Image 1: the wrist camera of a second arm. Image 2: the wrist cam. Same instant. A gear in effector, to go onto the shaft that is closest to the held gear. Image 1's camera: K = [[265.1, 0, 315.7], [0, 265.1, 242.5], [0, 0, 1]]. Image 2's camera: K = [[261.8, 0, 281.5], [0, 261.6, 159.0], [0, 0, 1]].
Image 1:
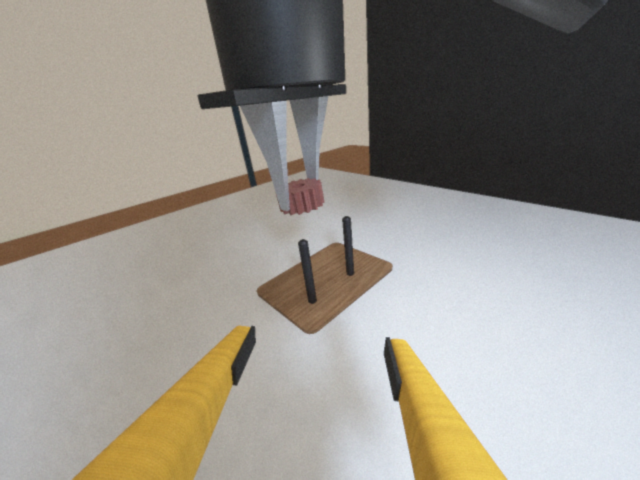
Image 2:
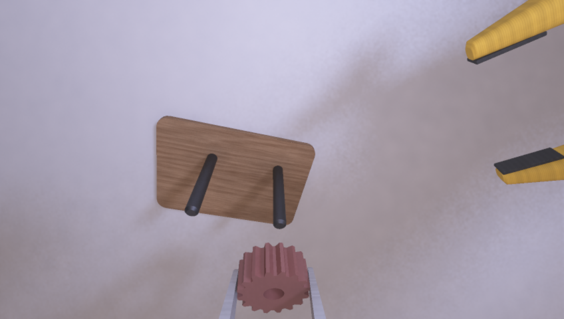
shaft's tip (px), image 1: [302, 240]
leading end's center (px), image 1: [302, 205]
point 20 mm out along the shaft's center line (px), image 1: [298, 214]
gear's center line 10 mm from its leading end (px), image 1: [299, 191]
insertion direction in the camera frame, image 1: [0.12, 0.87, 0.48]
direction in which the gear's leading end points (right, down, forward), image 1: [0.17, 0.86, 0.48]
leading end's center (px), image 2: [272, 264]
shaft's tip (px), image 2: [279, 226]
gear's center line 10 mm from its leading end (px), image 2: [273, 285]
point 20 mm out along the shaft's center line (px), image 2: [280, 256]
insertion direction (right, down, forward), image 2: [-0.03, -0.51, 0.86]
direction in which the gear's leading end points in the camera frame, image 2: [-0.07, -0.55, 0.83]
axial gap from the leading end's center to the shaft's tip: 25.3 mm
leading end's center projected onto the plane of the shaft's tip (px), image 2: [272, 224]
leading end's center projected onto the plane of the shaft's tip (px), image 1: [307, 238]
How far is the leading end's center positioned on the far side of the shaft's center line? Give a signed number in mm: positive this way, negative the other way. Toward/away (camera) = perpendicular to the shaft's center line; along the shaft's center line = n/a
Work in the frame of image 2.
-1.4
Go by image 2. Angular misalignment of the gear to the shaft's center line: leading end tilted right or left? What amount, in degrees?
2 degrees left
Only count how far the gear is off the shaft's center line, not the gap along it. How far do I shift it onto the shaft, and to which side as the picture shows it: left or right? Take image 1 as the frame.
3.7 mm to the left
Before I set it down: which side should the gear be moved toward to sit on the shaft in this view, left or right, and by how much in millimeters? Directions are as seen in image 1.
Left, 3.7 millimeters
